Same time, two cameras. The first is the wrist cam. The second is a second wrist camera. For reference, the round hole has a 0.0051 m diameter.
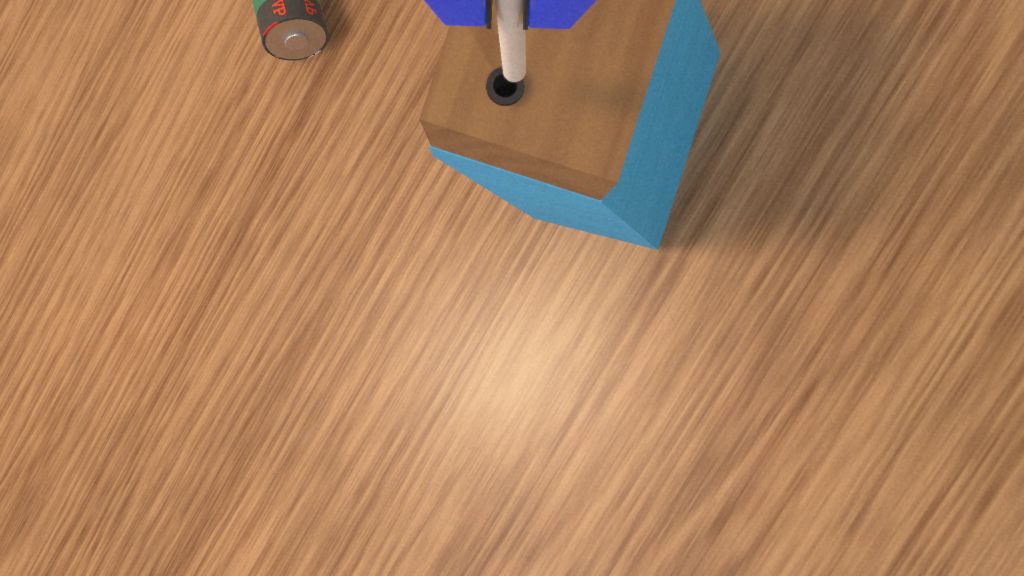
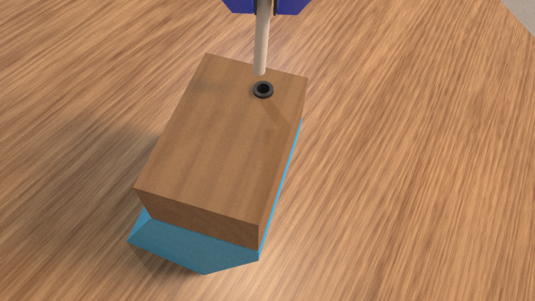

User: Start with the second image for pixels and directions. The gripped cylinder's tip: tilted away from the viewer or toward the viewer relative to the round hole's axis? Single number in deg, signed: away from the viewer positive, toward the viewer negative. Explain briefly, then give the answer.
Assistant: If it were straight, the gripped cylinder would be seen about 43° from end-on
It's seen about 41° from end-on
Its back end leans 43 - 41 = 2° toward the viewer, so its tip points away from the viewer
So: 2
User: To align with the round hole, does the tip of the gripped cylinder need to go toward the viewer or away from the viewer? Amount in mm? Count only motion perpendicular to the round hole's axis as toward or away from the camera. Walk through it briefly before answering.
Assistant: The second image: tip at (258, 71), round hole at (263, 88)
The first image: tip at (514, 70), round hole at (505, 85)
Let g be the gap along the axis, d the offset away from the second image's camera, and s the offset to the right in the second image
s ≈ -1.7 mm
In the second image it looks 6.2 mm out along the axis: 0.65 g + 0.76 d + 0.01 s = 6.2
In the first image it looks 2.8 mm out along the axis: 0.28 g - 0.96 d - 0.01 s = 2.8
Solving: g = 9.7 mm, d = -0.1 mm
So: 0.1 mm away
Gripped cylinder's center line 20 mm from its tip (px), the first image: (511, 31)
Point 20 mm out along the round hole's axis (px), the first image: (506, 53)
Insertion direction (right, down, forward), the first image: [-0.01, 0.02, 1.00]
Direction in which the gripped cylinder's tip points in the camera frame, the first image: [0.03, 0.04, 1.00]
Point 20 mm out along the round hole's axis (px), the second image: (264, 50)
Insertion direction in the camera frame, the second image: [-0.03, 0.52, 0.86]
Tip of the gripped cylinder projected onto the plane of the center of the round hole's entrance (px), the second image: (258, 88)
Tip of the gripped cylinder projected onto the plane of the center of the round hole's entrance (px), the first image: (513, 85)
